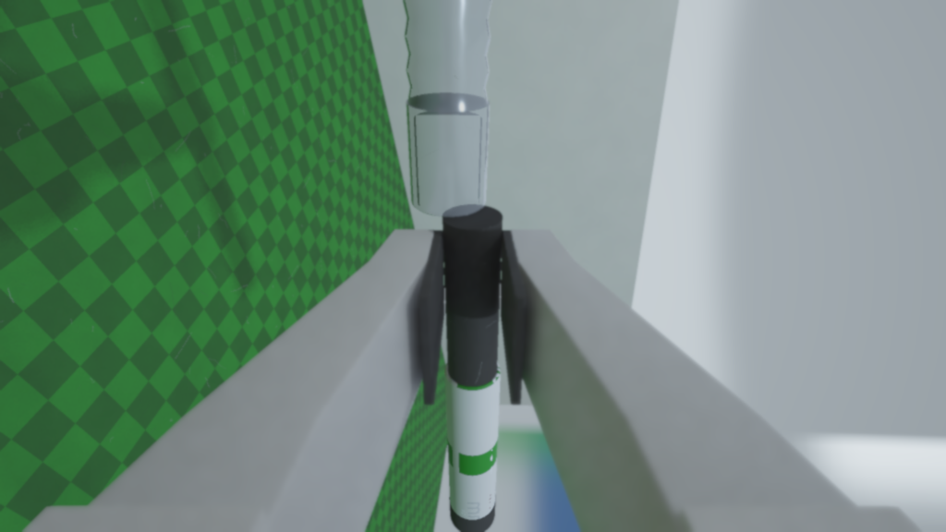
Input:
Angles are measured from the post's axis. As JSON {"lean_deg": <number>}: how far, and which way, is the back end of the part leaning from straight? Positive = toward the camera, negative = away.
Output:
{"lean_deg": 2}
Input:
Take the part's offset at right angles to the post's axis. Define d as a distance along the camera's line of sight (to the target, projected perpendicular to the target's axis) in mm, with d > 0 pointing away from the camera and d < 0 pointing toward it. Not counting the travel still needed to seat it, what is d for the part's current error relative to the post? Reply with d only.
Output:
8.4
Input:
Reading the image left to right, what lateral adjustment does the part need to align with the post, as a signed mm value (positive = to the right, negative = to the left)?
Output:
+5.9 mm
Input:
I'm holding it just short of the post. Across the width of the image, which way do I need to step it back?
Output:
To the right.
